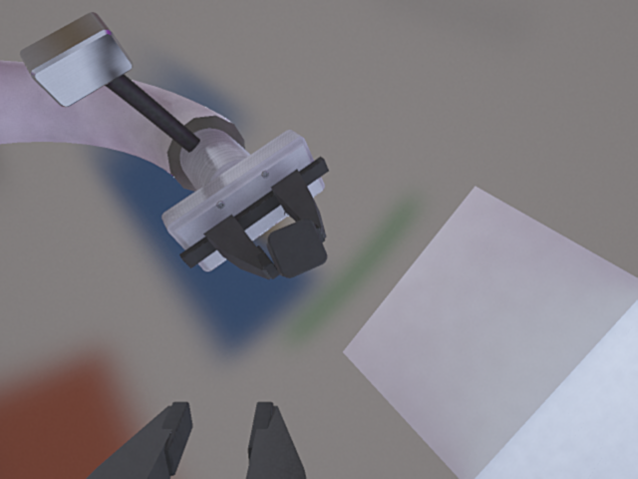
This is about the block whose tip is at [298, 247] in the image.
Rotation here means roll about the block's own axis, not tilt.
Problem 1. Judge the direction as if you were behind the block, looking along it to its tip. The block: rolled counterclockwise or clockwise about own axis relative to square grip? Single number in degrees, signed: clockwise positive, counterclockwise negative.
-13.2
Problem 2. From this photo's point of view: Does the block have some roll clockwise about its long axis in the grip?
Yes
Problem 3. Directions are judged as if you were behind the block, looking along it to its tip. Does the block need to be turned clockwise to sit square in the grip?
Yes
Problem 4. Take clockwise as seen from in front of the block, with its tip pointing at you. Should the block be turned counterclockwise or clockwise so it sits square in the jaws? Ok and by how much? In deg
Counterclockwise, 13.2 degrees
